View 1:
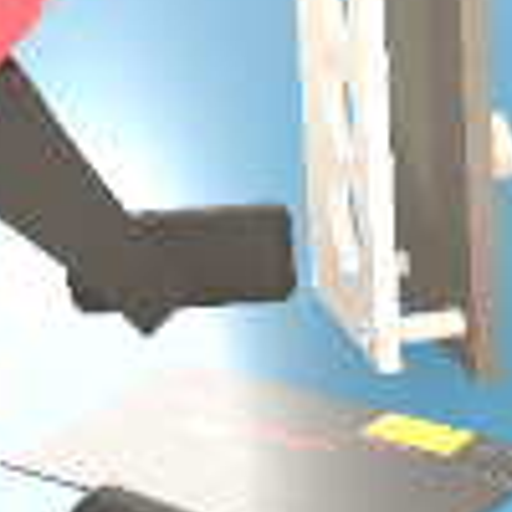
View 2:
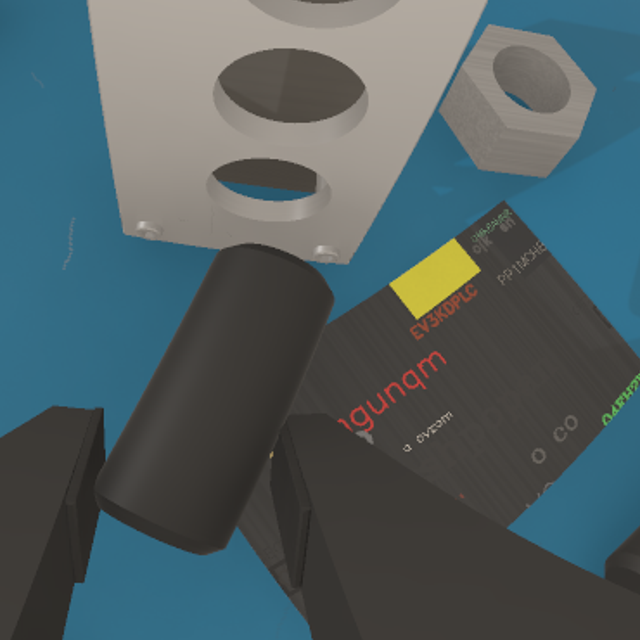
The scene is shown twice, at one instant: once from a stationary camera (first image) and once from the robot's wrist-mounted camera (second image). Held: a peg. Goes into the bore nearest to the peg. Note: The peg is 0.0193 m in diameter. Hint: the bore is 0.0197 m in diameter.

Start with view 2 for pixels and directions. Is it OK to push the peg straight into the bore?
No. Swing the peg's rear end 17.3 degrees to the right, pivoting on its tip. Move the peg 3 mm to the left and 4 mm toward the viewer. Then push it straight in.
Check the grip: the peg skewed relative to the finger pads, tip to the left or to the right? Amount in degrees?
24.4 degrees right
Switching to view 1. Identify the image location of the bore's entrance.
(344, 220)
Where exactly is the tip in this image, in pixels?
(292, 251)
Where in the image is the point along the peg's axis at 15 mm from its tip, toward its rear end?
(214, 256)
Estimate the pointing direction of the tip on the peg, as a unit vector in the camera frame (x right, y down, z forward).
[0.99, -0.08, -0.15]
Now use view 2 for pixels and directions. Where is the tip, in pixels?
(279, 270)
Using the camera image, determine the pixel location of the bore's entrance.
(268, 192)
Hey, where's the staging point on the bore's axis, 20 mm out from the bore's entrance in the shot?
(255, 313)
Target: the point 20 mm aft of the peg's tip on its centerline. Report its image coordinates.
(224, 387)
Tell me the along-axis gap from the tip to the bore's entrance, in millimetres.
11
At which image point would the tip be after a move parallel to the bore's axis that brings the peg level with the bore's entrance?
(284, 205)
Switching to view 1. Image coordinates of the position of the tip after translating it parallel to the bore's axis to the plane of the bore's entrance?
(349, 242)
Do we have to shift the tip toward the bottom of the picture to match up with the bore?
no
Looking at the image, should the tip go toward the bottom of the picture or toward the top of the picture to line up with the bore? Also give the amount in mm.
4 mm up
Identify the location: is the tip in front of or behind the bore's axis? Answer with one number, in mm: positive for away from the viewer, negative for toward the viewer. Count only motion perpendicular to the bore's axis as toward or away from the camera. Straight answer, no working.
-2
